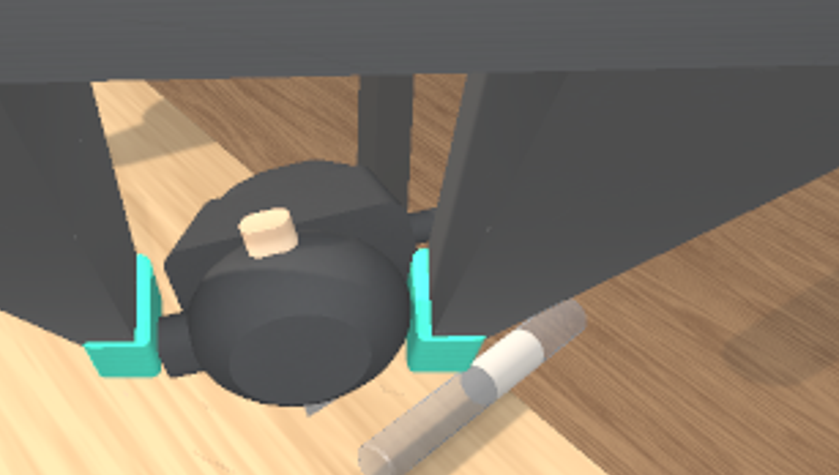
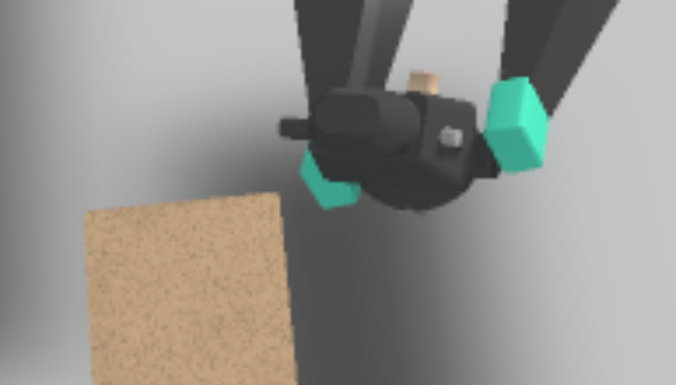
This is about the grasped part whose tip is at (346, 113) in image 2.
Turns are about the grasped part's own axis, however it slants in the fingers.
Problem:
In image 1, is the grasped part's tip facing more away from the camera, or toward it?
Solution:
Away

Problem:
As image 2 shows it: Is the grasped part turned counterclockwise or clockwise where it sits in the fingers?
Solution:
Clockwise

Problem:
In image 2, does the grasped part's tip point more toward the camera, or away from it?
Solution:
Toward

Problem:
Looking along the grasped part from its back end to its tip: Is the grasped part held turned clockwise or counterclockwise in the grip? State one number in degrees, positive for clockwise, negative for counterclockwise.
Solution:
-15
